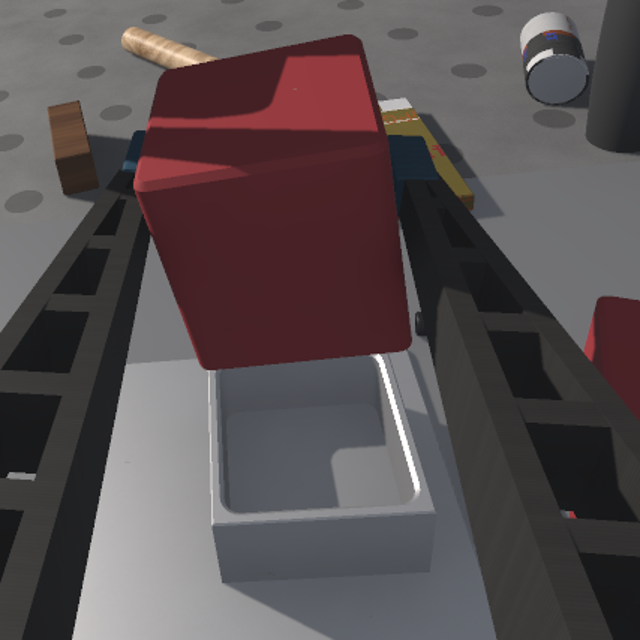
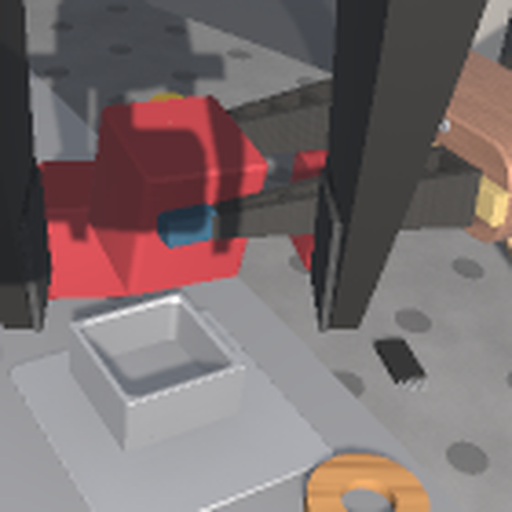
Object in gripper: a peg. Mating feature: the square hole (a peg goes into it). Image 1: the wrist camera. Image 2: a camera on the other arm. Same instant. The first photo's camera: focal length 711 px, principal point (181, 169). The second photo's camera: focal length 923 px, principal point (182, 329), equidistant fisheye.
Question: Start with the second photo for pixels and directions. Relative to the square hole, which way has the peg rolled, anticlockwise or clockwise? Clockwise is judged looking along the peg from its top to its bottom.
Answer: Clockwise

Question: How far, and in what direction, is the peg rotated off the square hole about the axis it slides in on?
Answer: 5 degrees clockwise

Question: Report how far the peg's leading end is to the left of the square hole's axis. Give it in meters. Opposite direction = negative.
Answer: 0.001

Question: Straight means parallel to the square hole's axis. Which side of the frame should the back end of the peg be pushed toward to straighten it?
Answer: Left

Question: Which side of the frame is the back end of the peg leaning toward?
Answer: Right

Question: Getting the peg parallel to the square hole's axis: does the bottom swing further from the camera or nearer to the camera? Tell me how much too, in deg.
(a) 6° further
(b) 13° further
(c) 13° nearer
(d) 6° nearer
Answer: d

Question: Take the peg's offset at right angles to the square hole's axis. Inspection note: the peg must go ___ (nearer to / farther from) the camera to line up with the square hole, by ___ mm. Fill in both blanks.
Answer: Farther from, 1 mm

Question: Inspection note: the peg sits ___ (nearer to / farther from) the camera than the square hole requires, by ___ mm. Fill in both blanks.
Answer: Nearer to, 1 mm

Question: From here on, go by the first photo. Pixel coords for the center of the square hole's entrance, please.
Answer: (307, 424)

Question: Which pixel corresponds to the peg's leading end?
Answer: (299, 288)

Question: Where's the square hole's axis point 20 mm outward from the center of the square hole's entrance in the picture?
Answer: (305, 368)

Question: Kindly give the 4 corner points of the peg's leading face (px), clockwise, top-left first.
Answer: (215, 240), (379, 217), (407, 350), (205, 370)

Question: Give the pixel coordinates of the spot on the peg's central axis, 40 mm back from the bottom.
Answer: (262, 132)

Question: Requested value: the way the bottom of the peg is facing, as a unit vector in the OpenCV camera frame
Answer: [0.26, 0.80, 0.55]

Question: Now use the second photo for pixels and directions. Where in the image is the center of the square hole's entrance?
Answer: (155, 343)

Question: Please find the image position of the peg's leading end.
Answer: (161, 247)

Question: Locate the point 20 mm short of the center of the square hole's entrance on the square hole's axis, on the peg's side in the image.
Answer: (159, 301)

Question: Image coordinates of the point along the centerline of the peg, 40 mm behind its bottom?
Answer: (180, 151)

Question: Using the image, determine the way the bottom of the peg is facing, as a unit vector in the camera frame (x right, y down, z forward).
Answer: [-0.16, 0.69, 0.71]

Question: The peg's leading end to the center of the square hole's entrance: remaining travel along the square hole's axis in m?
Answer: 0.044 m

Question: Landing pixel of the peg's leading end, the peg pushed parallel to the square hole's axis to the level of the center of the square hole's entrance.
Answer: (153, 345)

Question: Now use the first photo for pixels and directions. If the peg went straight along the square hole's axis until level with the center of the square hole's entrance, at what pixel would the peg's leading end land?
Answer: (305, 420)
